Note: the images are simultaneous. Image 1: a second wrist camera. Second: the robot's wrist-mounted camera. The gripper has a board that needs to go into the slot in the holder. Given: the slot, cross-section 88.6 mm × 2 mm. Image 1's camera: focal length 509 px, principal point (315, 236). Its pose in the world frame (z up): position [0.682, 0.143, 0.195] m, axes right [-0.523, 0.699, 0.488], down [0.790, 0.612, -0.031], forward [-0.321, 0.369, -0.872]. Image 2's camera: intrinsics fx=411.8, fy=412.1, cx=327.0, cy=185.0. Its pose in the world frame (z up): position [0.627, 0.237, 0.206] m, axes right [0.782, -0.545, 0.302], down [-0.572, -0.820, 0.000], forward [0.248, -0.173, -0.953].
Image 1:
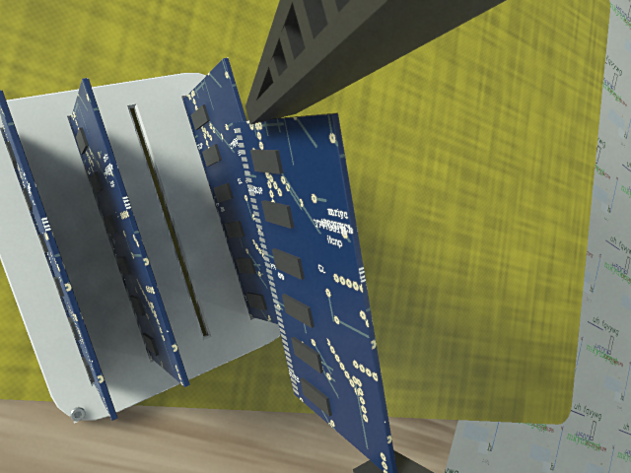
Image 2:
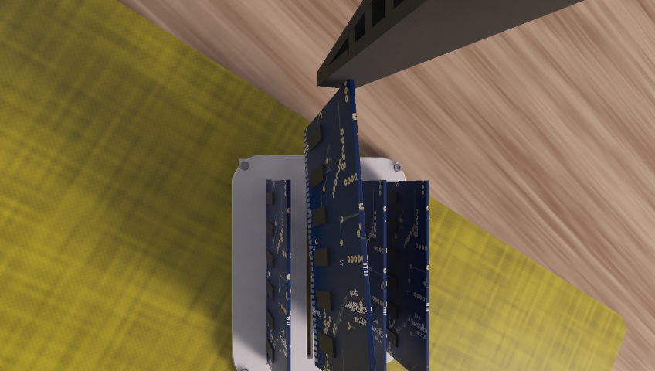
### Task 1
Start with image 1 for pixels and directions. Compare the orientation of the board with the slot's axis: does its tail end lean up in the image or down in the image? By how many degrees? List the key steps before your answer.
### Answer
Leading end at (268, 268)
50 mm back along its center line: (367, 315)
If it were straight, that would be at (362, 274)
The difference has a component of 42.8 px down in the image
At about 4.58 px/mm, that's 42.8 / 4.58 = 9.3 mm
Its tail end leans asin(9.3 / 50) = 11° that way, so its leading end points up in the image
=> Down, 11°
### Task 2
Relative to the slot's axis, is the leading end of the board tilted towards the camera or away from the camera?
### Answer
Towards
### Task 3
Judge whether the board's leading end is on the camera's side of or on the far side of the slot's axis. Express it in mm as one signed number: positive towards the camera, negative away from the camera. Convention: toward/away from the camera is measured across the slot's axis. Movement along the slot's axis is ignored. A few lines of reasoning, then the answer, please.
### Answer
Image 1: leading end at (268, 268), slot at (170, 224)
Image 2: leading end at (310, 242), slot at (309, 269)
Let g be the gap along the axis, d the offset away from image 1's camera, and s the offset downward in image 1
s ≈ 16.3 mm
In image 1 it looks 24.8 mm out along the axis: 0.24 g + 0.96 d - 0.17 s = 24.8
In image 2 it looks -5.5 mm out along the axis: 0.32 g - 0.87 d - 0.37 s = -5.5
Solving: g = 47.5 mm, d = 16.9 mm
=> -16.9
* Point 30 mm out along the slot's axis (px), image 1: (193, 220)
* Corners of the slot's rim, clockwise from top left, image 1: (131, 112), (136, 111), (207, 331), (202, 333)
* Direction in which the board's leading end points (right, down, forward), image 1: [-0.51, -0.15, 0.84]
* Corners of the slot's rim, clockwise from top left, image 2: (307, 184), (311, 184), (311, 353), (307, 354)
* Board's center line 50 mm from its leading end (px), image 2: (362, 231)
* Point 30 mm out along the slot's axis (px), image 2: (327, 282)
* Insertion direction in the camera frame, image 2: [-0.30, 0.00, 0.95]
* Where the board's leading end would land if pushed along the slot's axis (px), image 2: (285, 229)
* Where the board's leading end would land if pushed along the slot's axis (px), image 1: (217, 265)
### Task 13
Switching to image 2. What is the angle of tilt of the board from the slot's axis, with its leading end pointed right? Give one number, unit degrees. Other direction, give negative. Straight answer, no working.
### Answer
-1
